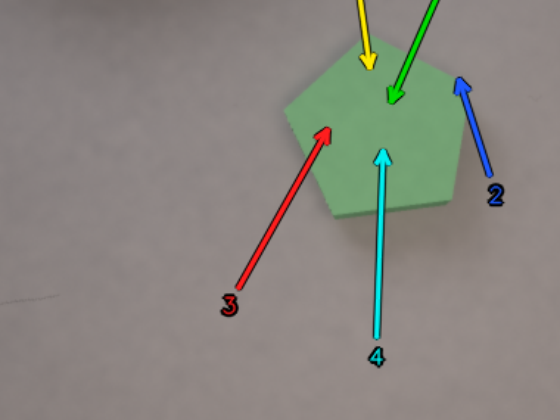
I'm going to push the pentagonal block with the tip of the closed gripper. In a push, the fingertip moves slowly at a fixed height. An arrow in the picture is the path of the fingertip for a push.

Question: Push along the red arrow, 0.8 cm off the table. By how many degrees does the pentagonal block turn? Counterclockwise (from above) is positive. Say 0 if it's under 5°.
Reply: -25

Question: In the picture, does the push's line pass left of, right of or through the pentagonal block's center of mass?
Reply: Left of it

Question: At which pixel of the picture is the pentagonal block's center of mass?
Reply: (380, 132)

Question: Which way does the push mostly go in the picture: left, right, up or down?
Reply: up
